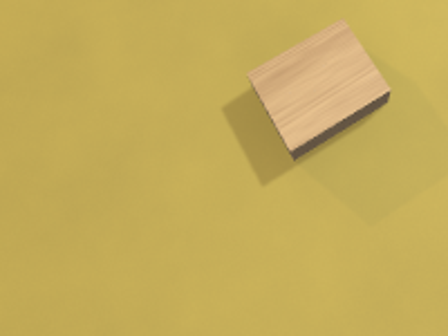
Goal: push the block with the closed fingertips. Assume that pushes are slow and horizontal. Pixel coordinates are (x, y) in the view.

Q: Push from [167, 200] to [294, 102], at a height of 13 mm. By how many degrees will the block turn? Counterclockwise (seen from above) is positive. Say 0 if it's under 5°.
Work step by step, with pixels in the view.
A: In the view, it goes mostly right.
The center of mass is at [318, 88].
The push's line passes through the center of mass.
Pushing right, through the center of mass, slides it with almost no turn.
Answer: 0
